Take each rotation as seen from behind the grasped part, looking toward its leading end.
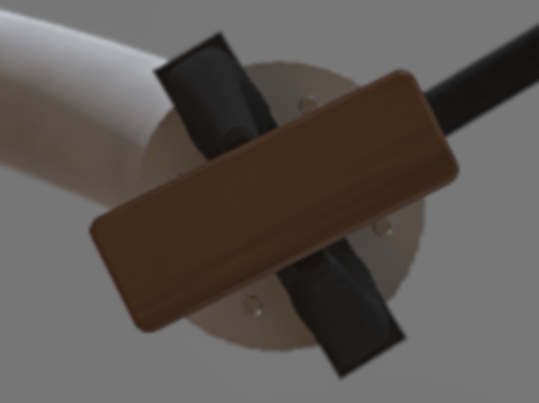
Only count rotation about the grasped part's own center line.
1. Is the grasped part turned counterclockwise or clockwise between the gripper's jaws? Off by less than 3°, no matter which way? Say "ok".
Counterclockwise
